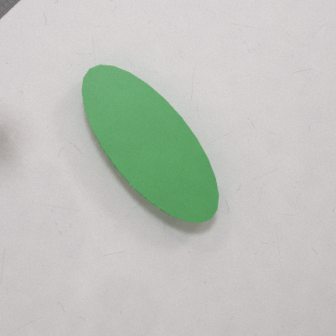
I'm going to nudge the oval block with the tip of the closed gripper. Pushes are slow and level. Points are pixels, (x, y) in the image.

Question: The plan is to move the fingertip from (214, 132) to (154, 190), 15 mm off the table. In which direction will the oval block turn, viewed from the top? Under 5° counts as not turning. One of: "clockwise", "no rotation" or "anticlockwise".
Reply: clockwise
